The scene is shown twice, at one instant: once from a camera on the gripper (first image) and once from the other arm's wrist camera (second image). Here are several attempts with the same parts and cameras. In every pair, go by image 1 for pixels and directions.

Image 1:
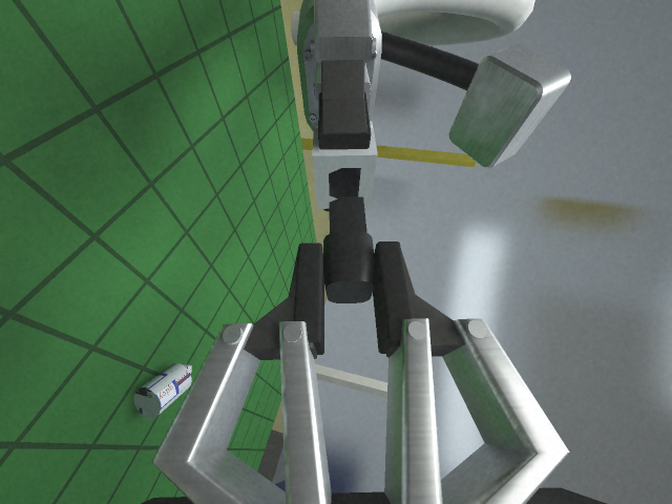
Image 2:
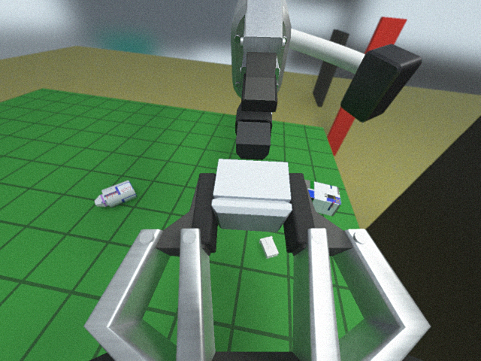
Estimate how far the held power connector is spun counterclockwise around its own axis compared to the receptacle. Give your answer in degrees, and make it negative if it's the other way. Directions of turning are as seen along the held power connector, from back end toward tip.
0

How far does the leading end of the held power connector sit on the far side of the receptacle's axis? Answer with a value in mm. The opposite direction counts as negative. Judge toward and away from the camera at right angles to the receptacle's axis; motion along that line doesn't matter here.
0

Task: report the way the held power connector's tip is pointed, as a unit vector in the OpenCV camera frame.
[-0.02, -0.85, 0.53]

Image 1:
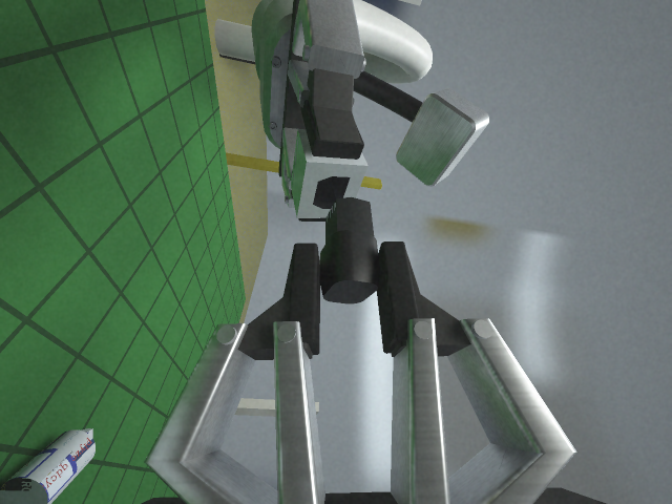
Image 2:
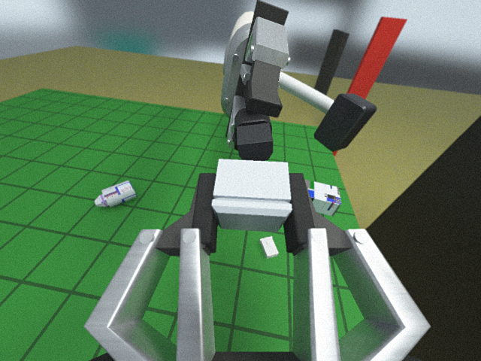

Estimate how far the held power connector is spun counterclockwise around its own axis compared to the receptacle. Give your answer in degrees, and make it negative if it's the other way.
-7

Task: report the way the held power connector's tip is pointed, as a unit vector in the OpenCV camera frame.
[-0.02, -0.85, 0.53]

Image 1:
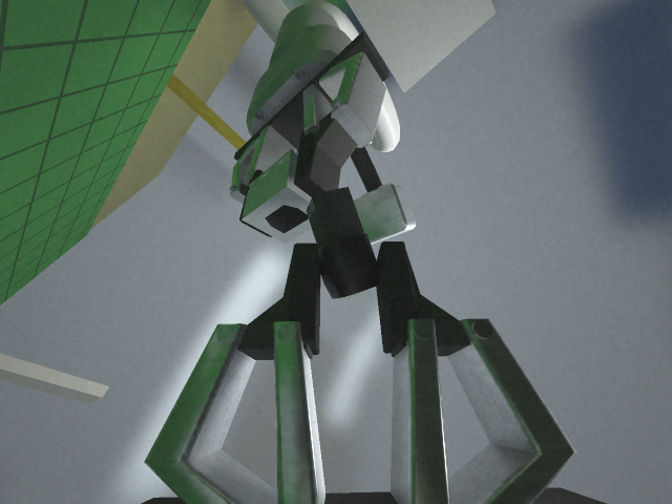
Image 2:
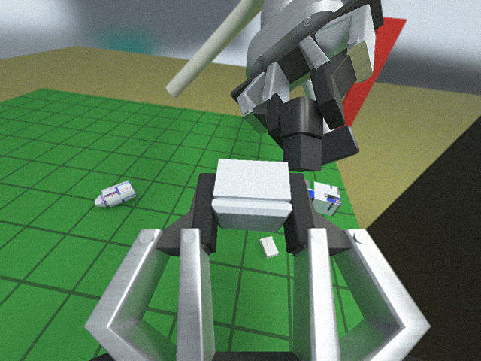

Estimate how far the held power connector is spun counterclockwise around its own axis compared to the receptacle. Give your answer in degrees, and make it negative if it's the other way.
38

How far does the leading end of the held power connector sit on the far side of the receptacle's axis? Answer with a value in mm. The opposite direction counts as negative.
-21

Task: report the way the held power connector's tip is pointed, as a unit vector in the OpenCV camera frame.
[-0.31, -0.94, 0.11]

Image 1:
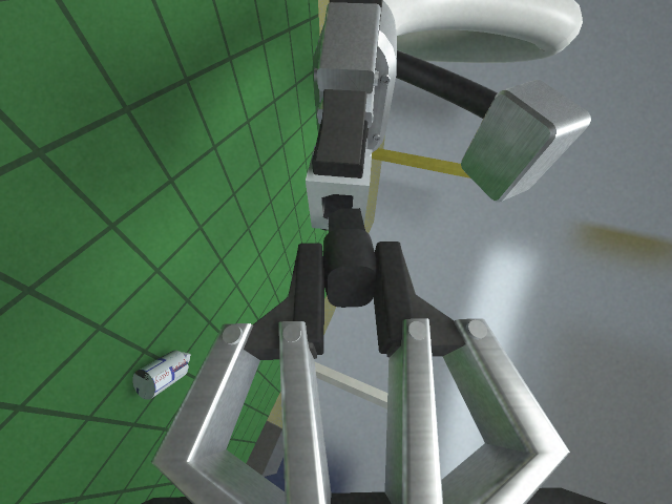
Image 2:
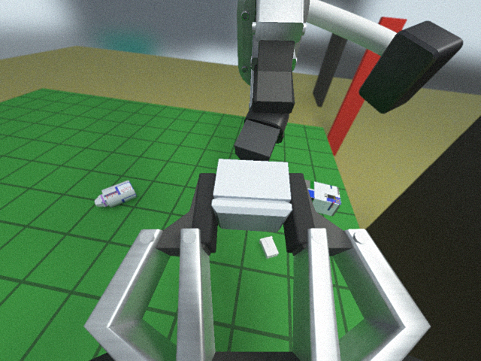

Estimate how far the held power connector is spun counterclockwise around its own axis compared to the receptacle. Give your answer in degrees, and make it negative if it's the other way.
0

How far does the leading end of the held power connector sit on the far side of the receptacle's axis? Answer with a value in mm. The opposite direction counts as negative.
0

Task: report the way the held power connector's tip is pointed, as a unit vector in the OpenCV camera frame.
[-0.05, -0.64, 0.77]

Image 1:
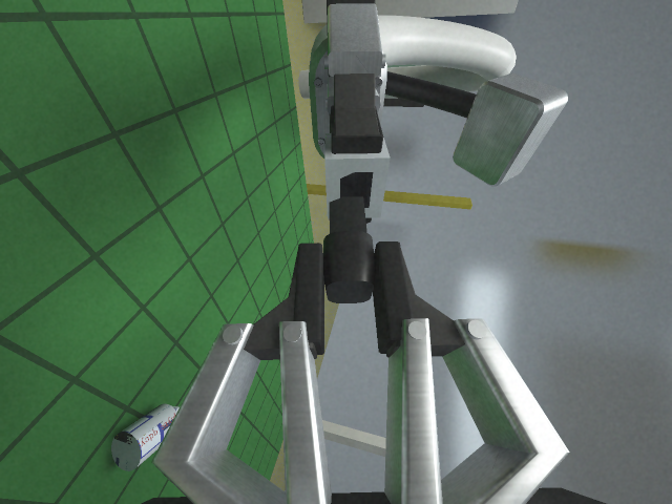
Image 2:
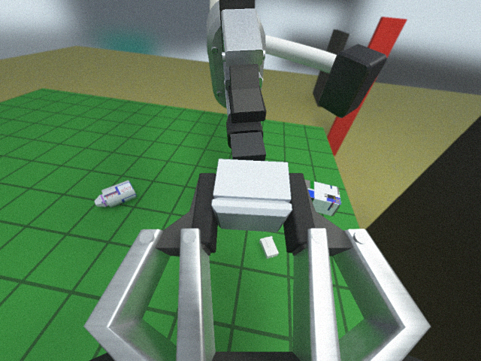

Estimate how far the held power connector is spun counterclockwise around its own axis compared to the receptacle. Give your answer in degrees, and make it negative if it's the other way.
0

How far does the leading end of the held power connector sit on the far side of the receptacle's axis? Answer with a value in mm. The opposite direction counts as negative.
1

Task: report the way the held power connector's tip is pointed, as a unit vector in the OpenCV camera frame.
[-0.02, -0.85, 0.53]

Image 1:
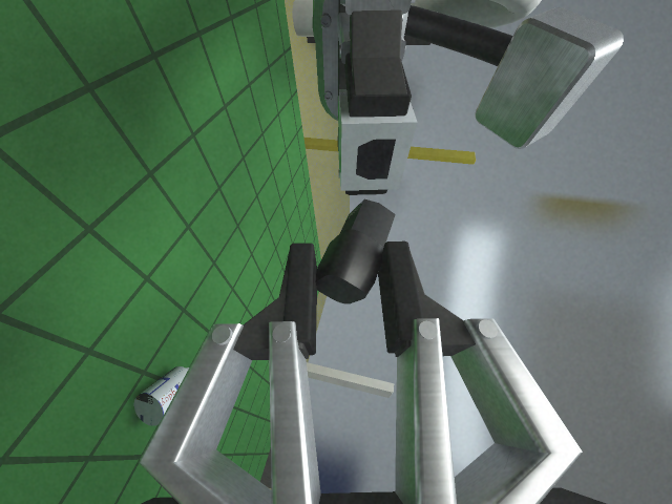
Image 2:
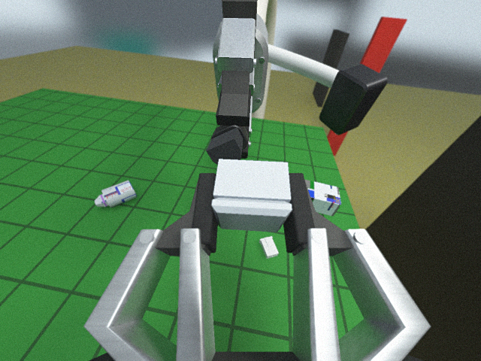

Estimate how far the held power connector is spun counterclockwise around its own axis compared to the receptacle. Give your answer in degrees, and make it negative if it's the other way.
-28

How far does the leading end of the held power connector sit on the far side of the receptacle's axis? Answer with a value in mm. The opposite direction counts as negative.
14

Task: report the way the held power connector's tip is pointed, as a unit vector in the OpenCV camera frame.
[0.36, -0.79, 0.50]
